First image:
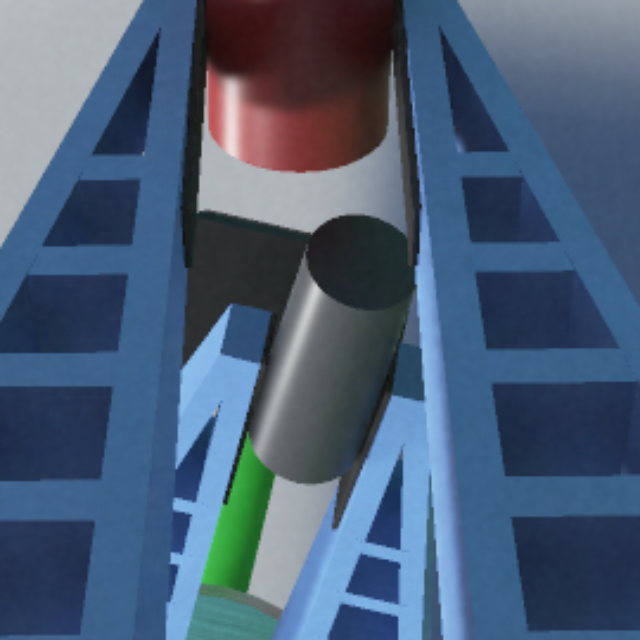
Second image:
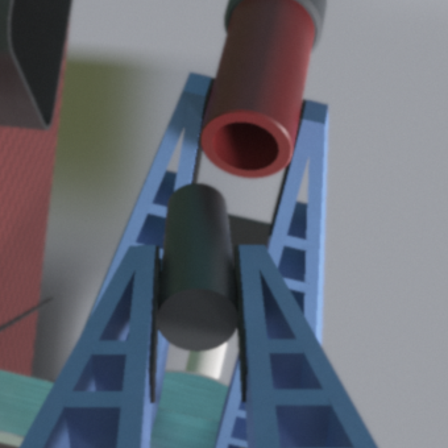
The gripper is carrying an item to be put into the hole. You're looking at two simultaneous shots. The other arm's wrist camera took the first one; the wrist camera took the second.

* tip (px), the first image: (363, 261)
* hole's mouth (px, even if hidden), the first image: (298, 125)
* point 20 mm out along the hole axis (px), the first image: (295, 287)
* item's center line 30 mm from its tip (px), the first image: (310, 415)
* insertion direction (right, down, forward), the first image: [0.02, -0.87, -0.49]
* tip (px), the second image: (197, 209)
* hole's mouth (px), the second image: (245, 146)
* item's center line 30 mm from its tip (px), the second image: (197, 307)
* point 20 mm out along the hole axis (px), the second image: (227, 227)
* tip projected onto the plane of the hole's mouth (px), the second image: (207, 169)
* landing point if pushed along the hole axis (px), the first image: (366, 171)

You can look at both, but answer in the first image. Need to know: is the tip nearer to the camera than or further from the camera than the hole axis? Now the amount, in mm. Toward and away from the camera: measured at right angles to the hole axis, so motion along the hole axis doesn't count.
nearer, 8 mm

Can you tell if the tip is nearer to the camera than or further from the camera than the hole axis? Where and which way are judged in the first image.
nearer

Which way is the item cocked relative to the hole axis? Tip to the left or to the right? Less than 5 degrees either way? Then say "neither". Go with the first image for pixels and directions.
right

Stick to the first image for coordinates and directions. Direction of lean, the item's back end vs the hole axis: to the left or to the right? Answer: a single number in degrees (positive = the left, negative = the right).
9

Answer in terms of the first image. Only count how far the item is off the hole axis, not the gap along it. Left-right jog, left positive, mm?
7 mm

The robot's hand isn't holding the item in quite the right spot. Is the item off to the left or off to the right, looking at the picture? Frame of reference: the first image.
It's off to the right.

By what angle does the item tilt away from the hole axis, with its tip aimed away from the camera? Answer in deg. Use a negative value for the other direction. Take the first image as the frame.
-18

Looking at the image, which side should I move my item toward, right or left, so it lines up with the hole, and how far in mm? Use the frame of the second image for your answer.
Right, 6 mm

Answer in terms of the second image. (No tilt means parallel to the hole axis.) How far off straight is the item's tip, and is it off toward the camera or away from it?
19°, away from the camera

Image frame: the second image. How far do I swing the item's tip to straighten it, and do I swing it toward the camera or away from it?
19°, toward the camera
